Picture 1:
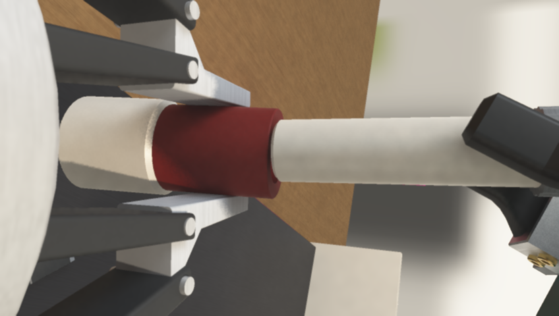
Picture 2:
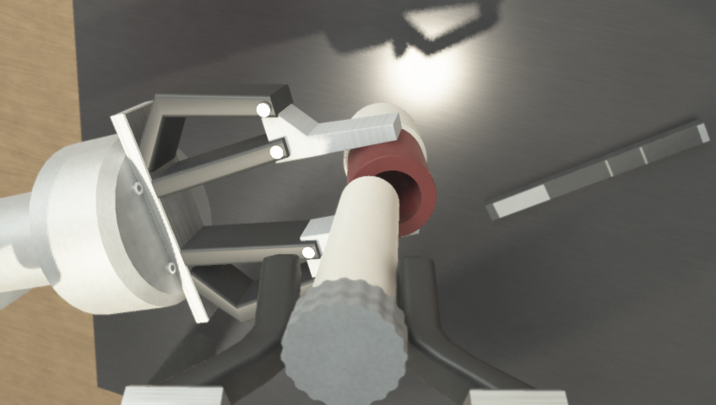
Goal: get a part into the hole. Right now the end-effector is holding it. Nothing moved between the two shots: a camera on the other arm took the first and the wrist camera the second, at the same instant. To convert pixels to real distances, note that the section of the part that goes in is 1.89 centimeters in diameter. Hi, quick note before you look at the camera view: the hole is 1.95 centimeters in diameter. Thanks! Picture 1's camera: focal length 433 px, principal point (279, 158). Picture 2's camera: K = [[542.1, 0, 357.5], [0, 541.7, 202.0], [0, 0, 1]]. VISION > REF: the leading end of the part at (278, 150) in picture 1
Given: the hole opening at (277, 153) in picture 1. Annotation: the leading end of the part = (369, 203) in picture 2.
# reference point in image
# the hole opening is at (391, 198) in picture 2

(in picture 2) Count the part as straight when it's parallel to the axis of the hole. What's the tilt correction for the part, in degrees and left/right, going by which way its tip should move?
5° left

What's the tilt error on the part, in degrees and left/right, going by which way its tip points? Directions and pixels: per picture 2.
5° right

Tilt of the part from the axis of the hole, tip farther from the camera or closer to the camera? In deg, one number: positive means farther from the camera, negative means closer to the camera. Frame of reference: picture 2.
+2

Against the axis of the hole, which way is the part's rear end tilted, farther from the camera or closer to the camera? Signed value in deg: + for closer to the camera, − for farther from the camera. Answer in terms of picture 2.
+2

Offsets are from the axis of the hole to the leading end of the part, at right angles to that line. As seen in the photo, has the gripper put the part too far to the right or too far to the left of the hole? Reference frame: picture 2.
It has put it too far to the left.

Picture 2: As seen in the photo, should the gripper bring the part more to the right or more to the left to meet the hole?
It should bring it more to the right.

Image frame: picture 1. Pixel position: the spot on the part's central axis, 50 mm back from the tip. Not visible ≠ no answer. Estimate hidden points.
(453, 151)

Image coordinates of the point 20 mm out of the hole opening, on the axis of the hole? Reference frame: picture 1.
(339, 157)

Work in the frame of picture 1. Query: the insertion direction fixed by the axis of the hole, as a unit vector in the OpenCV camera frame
[-0.98, -0.06, 0.19]

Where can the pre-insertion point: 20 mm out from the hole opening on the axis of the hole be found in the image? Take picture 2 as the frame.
(396, 224)

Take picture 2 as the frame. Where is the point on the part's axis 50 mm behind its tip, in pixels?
(356, 279)

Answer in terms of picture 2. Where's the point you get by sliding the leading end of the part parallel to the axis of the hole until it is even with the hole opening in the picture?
(369, 200)

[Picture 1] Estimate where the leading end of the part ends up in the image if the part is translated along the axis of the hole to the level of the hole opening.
(272, 150)
